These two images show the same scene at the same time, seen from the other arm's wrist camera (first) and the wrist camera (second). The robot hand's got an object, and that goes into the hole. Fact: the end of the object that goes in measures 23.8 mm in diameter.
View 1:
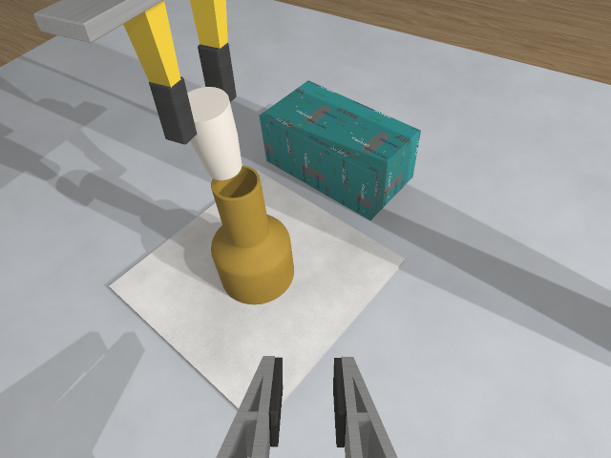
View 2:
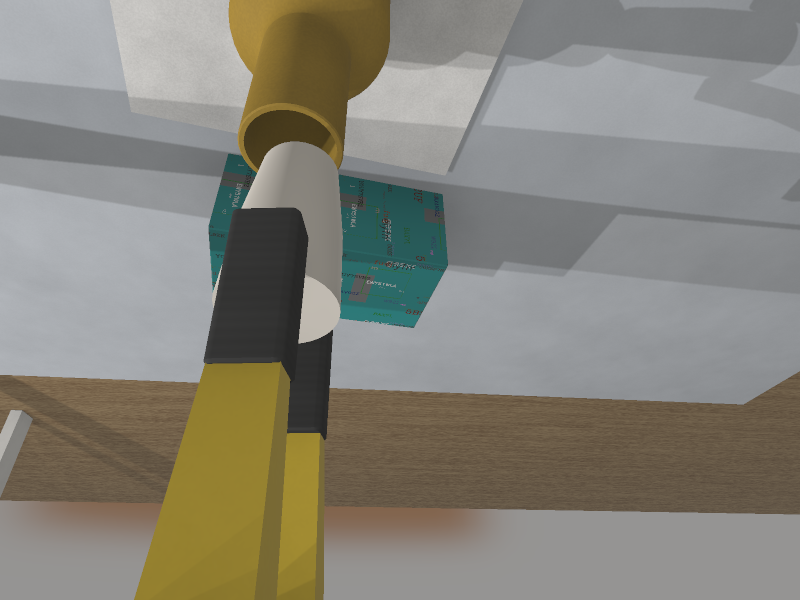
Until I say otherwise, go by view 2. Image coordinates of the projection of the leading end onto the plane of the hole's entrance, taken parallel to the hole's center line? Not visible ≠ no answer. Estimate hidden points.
[304, 145]
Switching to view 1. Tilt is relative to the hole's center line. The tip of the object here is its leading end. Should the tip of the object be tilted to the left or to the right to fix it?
The tip should be tilted to the left.
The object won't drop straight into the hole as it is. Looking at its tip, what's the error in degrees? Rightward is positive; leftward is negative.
+3°
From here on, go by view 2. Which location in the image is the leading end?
[300, 174]
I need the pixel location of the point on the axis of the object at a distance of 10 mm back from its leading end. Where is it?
[296, 200]
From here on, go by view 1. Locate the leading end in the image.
[224, 167]
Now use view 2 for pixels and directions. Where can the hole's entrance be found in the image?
[291, 149]
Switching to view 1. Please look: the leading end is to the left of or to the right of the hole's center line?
left
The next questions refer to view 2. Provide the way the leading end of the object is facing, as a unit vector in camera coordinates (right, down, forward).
[-0.01, -0.78, 0.62]
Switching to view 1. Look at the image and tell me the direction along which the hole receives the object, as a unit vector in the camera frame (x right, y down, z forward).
[0.04, 0.63, 0.77]
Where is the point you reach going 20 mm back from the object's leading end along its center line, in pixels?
[215, 140]
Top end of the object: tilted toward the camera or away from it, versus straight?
Toward
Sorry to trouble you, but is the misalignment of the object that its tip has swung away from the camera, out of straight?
Yes
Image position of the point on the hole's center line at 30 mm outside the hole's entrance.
[225, 140]
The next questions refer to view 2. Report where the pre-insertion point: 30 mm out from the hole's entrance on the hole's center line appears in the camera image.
[276, 234]
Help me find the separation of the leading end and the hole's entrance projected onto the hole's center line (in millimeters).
11.2 mm
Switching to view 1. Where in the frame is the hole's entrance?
[235, 181]
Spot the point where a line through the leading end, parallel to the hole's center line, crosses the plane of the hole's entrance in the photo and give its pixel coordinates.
[228, 181]
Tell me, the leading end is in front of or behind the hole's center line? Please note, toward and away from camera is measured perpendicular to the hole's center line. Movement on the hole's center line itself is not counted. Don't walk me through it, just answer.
behind
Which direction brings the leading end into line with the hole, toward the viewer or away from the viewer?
toward
